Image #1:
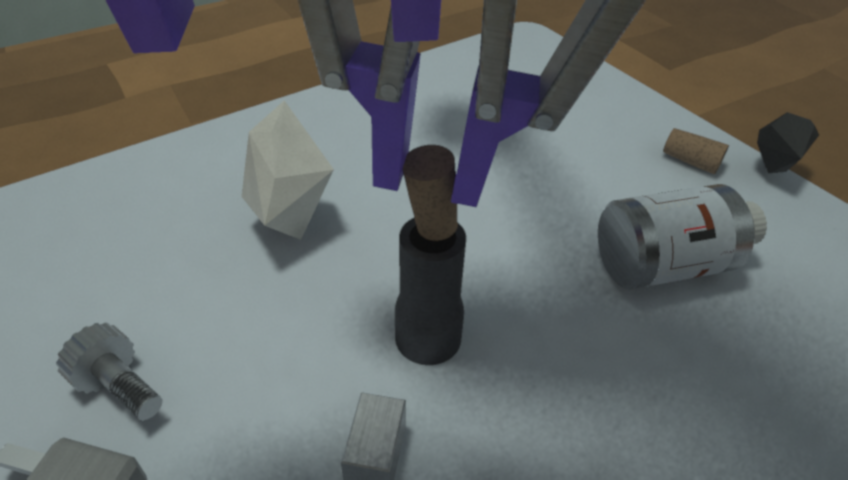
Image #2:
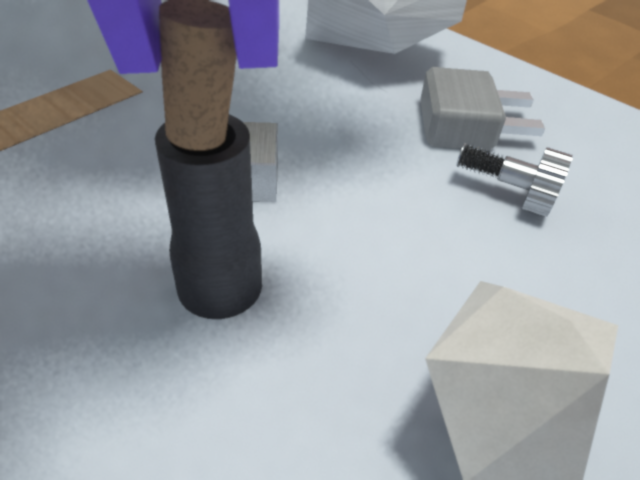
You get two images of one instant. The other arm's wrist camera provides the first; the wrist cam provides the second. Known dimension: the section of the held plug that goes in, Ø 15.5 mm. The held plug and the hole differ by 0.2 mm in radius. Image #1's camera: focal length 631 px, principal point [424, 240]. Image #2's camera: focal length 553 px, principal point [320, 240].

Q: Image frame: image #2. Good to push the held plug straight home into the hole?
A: Not yet. Tilt the held plug's top 8° left and 4° towards the camera, pivoting on its tip. Move the held plug 2 mm right and 3 mm away from the camera. Then push it straight in.
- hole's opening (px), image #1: [432, 236]
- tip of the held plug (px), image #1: [437, 225]
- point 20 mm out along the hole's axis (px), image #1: [434, 191]
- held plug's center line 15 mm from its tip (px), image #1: [432, 193]
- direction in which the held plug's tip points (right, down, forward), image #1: [0.12, 0.66, 0.75]
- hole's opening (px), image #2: [202, 136]
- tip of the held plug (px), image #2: [195, 134]
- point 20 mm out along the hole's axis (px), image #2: [194, 59]
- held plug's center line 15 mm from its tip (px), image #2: [198, 74]
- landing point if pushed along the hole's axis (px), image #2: [197, 143]
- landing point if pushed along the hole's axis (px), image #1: [437, 230]
